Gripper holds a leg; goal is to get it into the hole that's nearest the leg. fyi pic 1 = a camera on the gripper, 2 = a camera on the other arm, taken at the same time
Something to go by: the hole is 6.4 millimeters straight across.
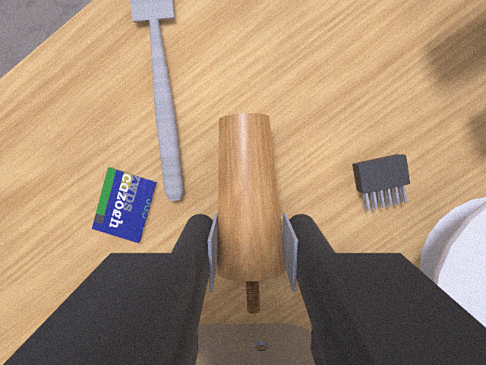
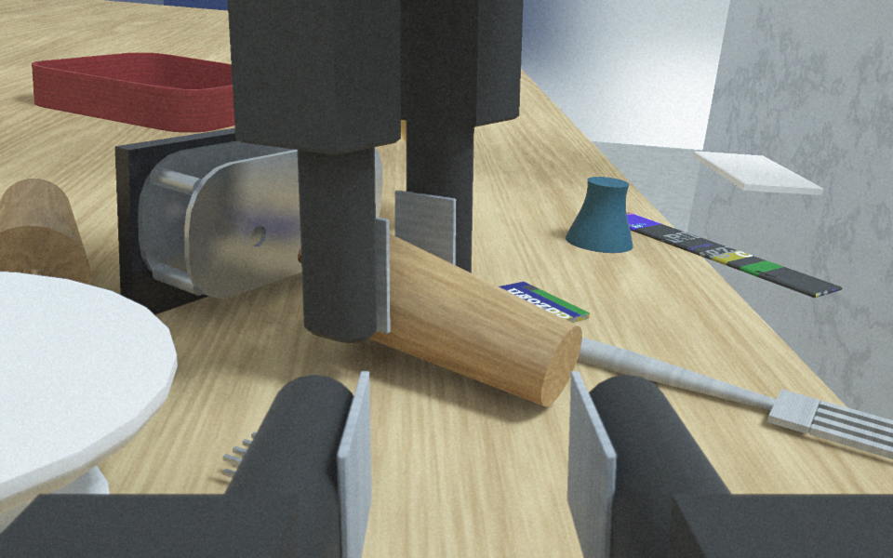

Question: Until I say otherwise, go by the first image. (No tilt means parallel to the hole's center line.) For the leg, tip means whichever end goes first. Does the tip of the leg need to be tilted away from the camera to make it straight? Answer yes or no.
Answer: yes
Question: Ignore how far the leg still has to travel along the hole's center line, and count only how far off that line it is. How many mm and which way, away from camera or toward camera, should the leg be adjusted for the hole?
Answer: 2.1 mm toward the camera.
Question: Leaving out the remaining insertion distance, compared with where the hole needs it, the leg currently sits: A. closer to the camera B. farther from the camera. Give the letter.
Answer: B
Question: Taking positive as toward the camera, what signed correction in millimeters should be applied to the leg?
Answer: +2.1 mm
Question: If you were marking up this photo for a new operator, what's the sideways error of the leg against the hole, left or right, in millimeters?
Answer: Left, 3.1 mm
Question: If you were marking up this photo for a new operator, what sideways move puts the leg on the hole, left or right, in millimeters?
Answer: Right, 3.1 mm
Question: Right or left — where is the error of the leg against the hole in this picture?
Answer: Left
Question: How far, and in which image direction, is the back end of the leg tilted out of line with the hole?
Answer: 1.8° to the left
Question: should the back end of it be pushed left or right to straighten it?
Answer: right
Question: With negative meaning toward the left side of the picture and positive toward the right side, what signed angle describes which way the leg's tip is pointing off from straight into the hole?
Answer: +1.8°
